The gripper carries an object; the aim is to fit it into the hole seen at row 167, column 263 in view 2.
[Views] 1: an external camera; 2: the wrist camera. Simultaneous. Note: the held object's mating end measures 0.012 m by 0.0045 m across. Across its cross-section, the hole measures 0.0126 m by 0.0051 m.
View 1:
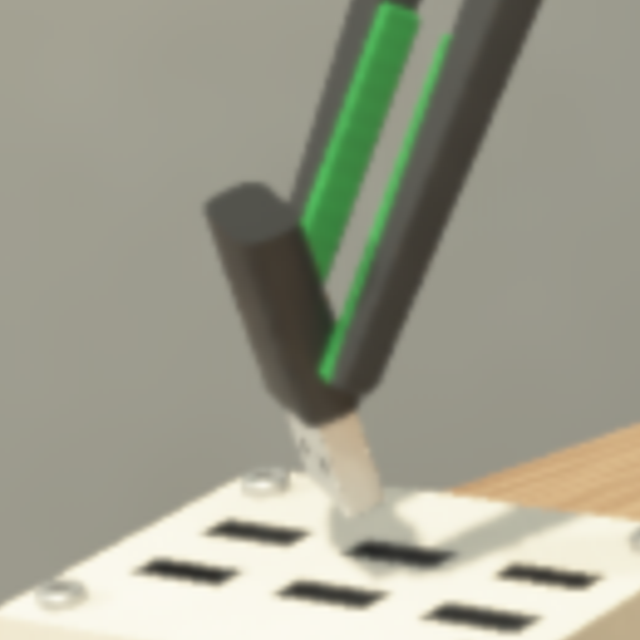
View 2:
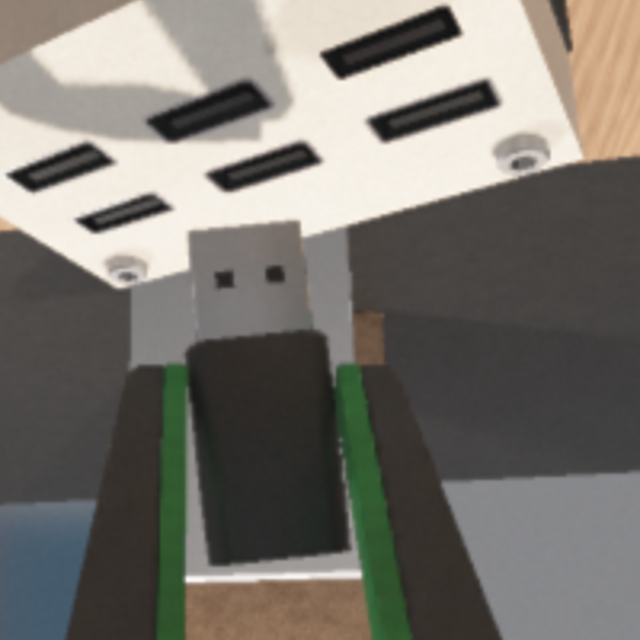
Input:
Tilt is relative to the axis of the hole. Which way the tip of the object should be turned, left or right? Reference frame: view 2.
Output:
It should be turned to the right.
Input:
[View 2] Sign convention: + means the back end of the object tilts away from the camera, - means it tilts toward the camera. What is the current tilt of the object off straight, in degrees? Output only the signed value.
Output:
+14
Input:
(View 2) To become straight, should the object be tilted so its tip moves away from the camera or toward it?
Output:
It should be tilted so its tip moves away from the camera.
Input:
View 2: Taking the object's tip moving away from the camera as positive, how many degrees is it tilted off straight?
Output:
-14°
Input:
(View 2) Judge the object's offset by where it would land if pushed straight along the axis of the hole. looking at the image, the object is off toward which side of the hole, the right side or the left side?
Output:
the left side
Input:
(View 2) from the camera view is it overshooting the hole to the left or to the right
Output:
to the left
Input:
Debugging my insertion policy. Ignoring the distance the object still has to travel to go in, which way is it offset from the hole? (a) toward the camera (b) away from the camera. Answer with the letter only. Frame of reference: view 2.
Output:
a
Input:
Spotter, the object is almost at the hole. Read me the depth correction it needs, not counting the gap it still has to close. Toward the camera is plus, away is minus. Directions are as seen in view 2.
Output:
-4.4 mm
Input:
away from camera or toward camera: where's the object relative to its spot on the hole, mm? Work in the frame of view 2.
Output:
toward camera, 4.4 mm
